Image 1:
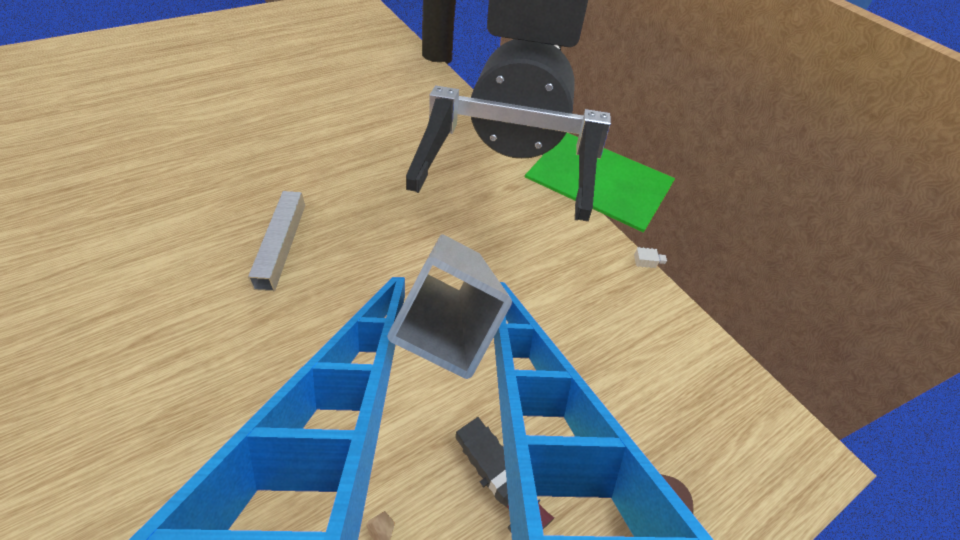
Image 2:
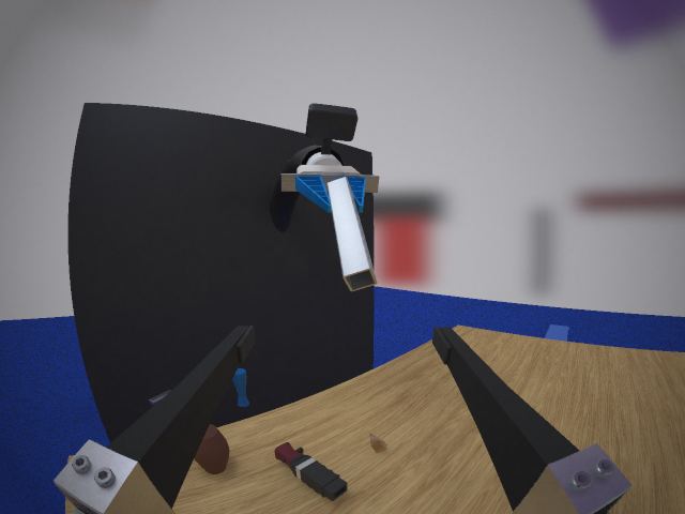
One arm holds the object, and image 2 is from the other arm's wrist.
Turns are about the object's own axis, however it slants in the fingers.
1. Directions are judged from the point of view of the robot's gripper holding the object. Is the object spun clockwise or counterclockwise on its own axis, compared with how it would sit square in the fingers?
clockwise
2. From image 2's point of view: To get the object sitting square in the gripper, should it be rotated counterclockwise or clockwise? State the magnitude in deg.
25° clockwise
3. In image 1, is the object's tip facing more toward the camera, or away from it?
away
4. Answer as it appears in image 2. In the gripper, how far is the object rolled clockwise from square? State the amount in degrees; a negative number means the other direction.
-25
